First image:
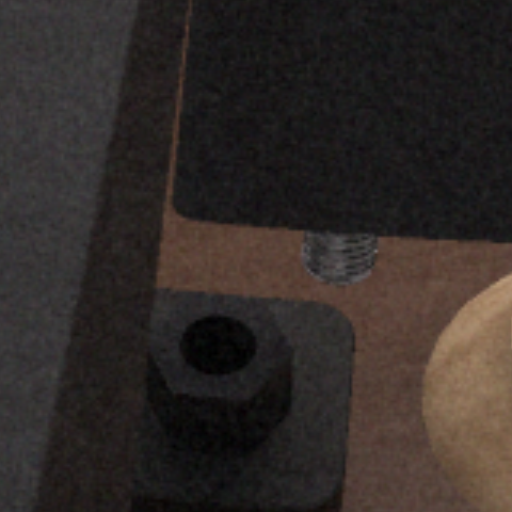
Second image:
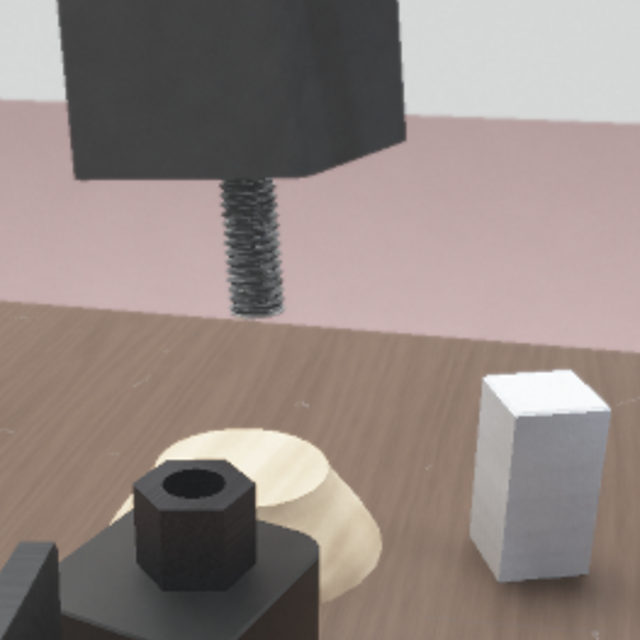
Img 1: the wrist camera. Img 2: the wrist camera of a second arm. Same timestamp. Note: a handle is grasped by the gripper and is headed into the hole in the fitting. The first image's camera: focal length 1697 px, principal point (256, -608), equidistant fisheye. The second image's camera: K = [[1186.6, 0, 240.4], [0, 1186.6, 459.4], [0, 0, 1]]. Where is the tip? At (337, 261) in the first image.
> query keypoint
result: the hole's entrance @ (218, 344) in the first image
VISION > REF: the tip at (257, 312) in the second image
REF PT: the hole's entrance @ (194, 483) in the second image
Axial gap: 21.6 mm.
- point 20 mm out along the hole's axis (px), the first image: (217, 240)
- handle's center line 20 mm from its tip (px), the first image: (357, 123)
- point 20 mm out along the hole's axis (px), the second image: (189, 349)
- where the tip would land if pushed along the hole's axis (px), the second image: (258, 452)
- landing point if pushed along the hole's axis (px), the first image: (329, 373)
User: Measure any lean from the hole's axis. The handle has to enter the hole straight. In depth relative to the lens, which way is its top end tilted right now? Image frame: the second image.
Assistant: Away from the lens
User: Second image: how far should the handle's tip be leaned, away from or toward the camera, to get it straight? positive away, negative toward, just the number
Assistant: +6°
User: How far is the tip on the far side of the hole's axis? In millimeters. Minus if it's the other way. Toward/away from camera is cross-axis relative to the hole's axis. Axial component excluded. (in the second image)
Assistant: 10
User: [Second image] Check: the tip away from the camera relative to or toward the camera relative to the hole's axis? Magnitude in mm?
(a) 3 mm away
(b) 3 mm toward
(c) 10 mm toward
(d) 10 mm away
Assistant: d
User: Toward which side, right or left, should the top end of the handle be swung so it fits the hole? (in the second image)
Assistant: right
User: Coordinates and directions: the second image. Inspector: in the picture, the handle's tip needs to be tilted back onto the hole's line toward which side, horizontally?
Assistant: Left
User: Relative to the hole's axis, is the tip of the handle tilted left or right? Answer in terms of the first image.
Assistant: left
